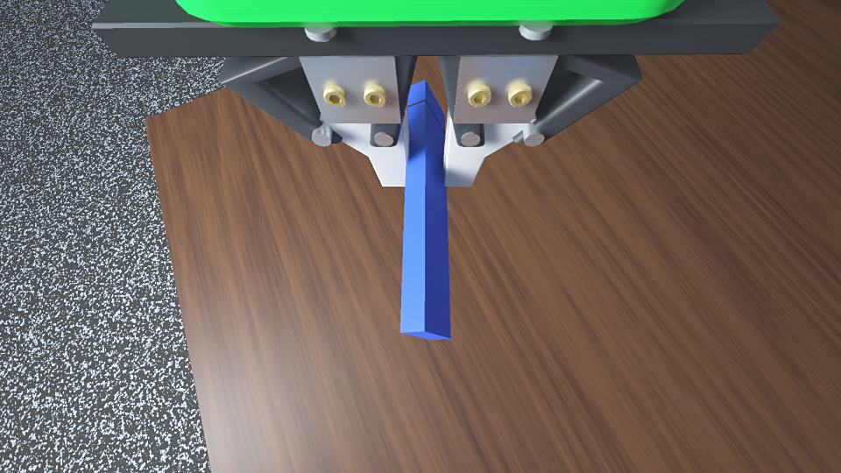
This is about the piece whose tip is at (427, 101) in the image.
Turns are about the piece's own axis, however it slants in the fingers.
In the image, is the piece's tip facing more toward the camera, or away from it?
Away

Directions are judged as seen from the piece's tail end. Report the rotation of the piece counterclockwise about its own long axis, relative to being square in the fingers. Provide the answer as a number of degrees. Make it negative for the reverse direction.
25

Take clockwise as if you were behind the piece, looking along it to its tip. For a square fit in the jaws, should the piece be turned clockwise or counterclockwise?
Clockwise
